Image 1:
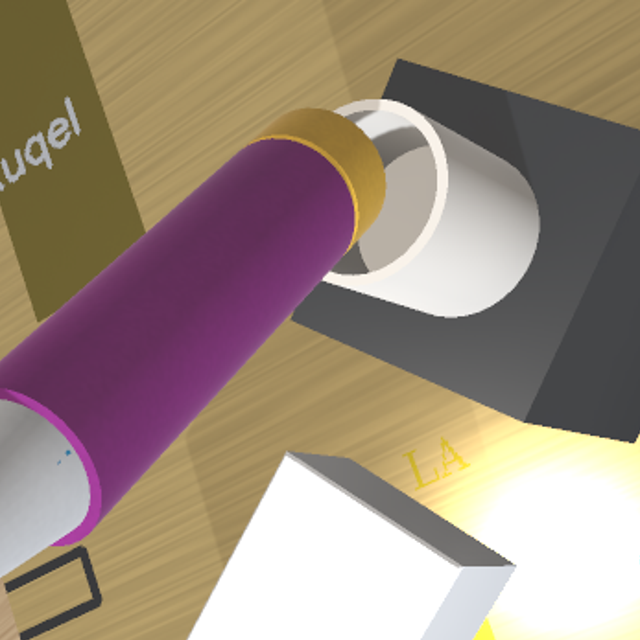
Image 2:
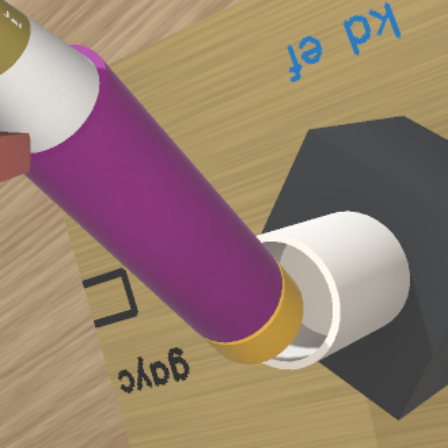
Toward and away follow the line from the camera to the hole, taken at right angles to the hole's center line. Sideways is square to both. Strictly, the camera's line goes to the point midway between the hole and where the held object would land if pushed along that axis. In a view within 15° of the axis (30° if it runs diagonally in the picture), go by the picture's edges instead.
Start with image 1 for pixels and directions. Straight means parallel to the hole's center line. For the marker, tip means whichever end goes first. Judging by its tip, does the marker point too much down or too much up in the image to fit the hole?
up
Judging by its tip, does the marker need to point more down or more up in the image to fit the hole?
down
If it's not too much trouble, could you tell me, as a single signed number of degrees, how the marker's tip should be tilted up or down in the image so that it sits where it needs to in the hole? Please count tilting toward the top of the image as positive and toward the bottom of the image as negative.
-31°
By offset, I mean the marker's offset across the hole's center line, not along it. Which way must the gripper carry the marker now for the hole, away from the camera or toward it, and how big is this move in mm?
Toward the camera, 0.9 mm.
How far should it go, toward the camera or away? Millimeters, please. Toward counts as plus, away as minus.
+0.9 mm
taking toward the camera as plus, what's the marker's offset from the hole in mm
-0.9 mm
